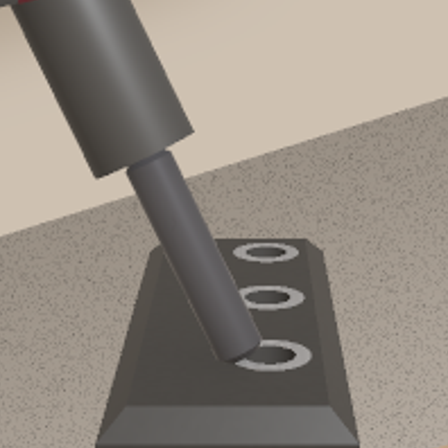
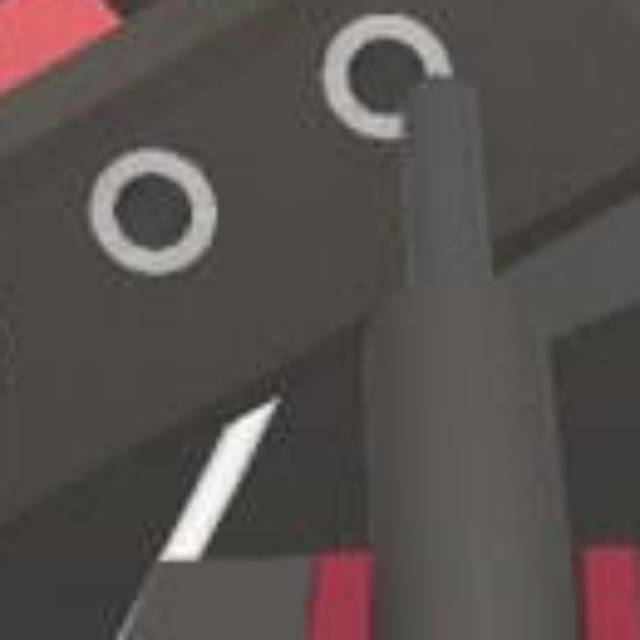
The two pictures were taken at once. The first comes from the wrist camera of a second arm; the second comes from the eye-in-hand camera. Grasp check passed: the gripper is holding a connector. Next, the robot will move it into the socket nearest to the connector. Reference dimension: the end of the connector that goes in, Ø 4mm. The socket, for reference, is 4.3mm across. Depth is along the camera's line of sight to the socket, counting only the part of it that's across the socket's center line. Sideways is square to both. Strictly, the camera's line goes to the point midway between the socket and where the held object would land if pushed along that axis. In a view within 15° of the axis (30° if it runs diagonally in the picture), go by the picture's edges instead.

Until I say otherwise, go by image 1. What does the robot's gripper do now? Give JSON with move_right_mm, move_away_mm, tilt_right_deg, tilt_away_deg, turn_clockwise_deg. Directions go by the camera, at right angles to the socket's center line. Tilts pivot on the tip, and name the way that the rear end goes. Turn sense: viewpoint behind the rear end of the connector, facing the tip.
{"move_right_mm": 2.2, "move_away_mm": 2.0, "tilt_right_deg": 25, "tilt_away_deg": -7, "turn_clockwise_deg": 0}
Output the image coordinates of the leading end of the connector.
(242, 355)
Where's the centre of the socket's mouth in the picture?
(269, 355)
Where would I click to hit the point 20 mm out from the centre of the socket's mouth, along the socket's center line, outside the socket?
(270, 116)
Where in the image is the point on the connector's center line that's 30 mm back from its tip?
(78, 18)
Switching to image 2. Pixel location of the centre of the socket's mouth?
(387, 76)
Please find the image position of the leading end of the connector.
(437, 96)
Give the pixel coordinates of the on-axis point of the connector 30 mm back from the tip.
(469, 539)
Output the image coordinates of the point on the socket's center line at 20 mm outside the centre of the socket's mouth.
(336, 187)
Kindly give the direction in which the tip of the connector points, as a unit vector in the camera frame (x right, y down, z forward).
[-0.08, -0.53, 0.84]
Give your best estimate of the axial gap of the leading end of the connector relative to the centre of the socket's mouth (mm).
1 mm
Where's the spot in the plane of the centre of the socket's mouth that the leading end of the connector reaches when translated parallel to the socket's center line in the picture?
(439, 93)
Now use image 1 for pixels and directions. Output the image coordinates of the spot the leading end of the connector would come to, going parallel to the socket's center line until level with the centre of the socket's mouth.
(242, 363)
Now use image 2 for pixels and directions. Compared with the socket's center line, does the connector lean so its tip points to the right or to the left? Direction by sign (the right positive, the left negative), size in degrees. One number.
-16.4
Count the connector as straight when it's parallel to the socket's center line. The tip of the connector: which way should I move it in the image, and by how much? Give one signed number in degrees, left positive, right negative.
-16.4°
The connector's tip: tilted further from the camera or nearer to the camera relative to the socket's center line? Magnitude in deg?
nearer, 20.8 degrees
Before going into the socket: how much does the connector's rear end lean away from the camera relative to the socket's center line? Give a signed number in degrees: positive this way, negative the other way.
20.8
